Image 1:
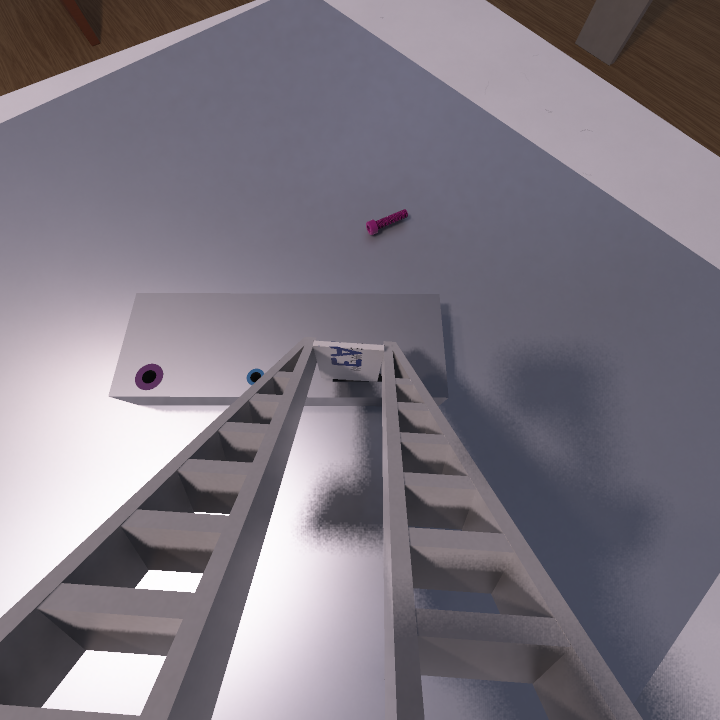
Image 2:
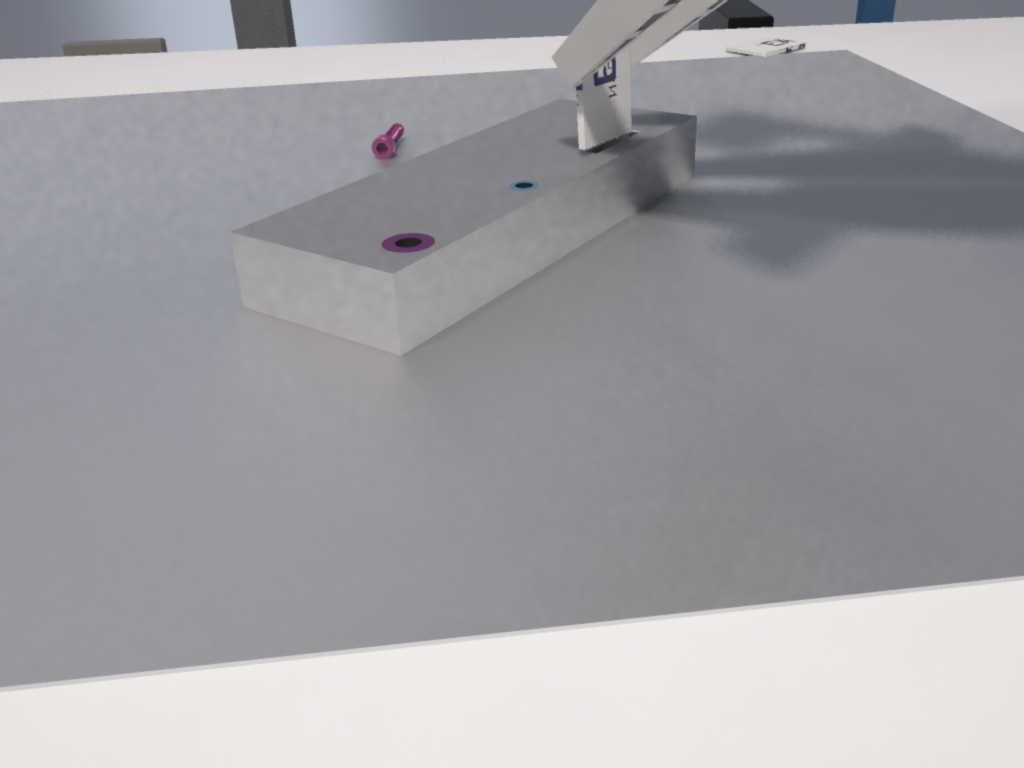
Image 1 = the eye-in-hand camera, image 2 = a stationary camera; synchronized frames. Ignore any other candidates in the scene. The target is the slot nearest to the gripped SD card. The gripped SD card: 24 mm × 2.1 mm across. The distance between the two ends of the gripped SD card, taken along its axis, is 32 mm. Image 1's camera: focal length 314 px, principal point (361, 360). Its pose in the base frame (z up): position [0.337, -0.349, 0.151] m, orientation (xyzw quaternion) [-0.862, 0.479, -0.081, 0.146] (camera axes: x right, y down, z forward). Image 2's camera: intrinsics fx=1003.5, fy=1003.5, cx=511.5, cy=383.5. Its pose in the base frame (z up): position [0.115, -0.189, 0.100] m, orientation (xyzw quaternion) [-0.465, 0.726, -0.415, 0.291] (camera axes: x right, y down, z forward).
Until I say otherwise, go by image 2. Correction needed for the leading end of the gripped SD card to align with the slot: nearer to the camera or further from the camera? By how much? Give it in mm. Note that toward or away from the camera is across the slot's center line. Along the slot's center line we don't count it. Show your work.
Image 2: bottom at (606, 140), slot at (613, 141)
Image 1: bottom at (349, 377), slot at (362, 377)
Let g be the gap along the axis, d the offset away from image 2's camera, and s the offset to the right in image 2
s ≈ -2.2 mm
In image 2 it looks 0.2 mm out along the axis: 0.96 g + 0.27 d = 0.2
In image 1 it looks -5.5 mm across the axis (right is positive): 0.87 d + 0.5 s = -5.5
Solving: g = 1.6 mm, d = -5.1 mm
=> 5.1 mm further

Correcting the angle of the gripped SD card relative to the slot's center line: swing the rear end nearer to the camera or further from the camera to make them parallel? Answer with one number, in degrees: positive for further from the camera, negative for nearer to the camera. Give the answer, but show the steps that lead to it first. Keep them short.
Bottom at (606, 140)
20 mm back along its center line: (603, 68)
If it were straight, that would be at (606, 68)
The difference has a component of 0.9 px further from the camera
At about 0.77 px/mm, that's 0.9 / 0.77 = 1.2 mm
Its rear end leans asin(1.2 / 20) = 3° that way, so its bottom points nearer to the camera
=> -3

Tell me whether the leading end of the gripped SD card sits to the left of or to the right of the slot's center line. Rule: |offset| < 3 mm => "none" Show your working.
Bottom at (606, 140), slot at (613, 141)
Gap along the axis ≈ 1.6 mm
Pushed straight in, it lands at (605, 146)
Its miss has a component of 7.7 px to the left
Scale that way ≈ 3.48 px/mm
Offset = 7.7 / 3.48 = 2.2 mm
=> none
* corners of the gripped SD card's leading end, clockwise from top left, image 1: (321, 373), (377, 377), (377, 381), (321, 378)
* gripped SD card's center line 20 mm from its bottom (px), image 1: (349, 359)
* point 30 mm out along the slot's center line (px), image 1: (362, 353)
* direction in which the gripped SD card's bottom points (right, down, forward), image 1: [-0.03, 0.39, 0.92]
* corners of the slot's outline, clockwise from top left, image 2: (586, 151), (629, 130), (639, 131), (596, 153)
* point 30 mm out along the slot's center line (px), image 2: (615, 33)
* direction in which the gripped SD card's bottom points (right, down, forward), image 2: [0.08, 0.90, 0.43]
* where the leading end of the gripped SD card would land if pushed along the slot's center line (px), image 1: (349, 378)

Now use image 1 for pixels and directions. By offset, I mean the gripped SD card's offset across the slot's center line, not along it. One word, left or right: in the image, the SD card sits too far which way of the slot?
left

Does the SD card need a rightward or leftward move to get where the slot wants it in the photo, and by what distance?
Rightward, 5.6 mm
